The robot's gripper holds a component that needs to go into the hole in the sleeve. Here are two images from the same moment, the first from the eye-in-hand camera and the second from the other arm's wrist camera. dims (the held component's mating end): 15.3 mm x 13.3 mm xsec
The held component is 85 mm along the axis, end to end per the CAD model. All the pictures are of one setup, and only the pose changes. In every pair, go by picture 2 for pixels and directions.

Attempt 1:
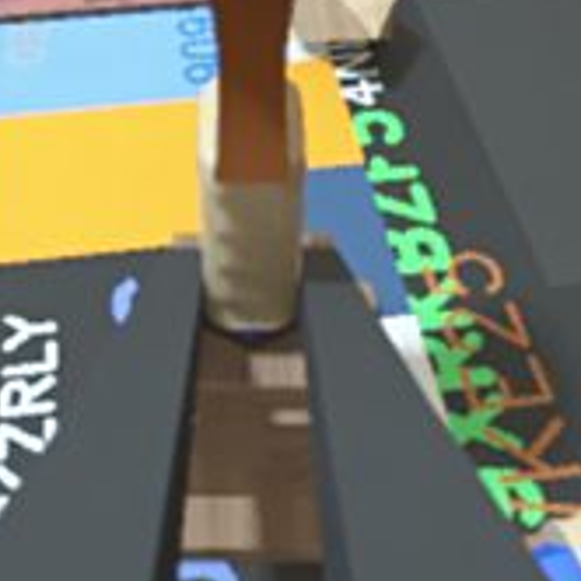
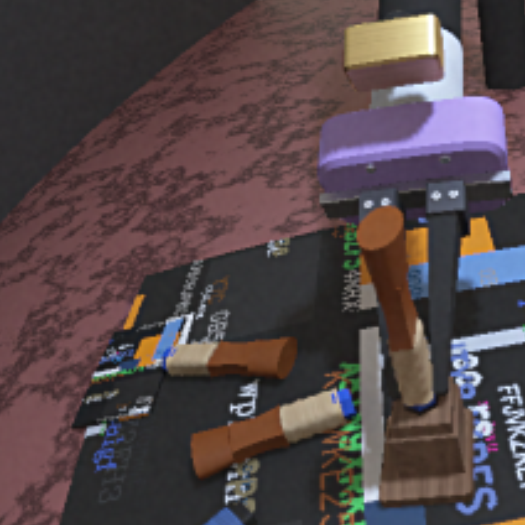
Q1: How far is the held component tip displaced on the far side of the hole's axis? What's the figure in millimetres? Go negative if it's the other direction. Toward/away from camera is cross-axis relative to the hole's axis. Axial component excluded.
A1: 0
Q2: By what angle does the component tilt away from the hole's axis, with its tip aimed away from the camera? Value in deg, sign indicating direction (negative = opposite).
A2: 0
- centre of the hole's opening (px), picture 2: (421, 400)
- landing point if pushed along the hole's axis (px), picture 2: (421, 400)
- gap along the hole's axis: 1 mm

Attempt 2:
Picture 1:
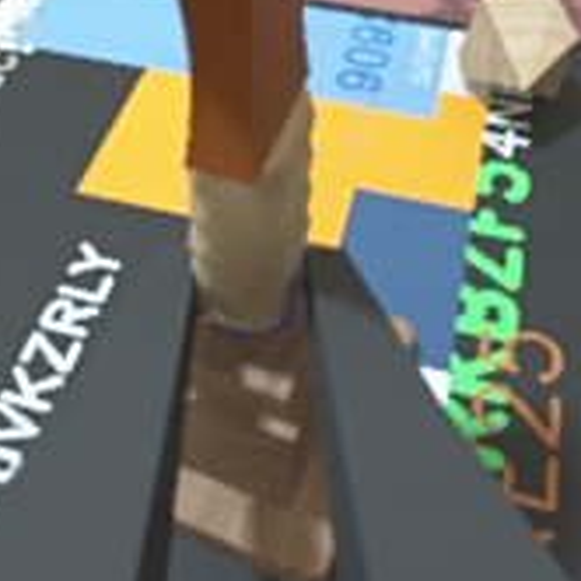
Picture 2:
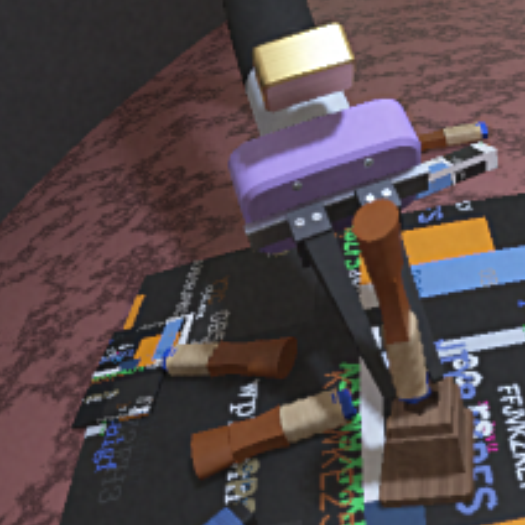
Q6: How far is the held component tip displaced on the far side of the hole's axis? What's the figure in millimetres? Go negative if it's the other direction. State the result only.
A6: +3
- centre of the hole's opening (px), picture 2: (421, 400)
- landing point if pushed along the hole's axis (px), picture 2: (415, 398)
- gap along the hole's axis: 4 mm
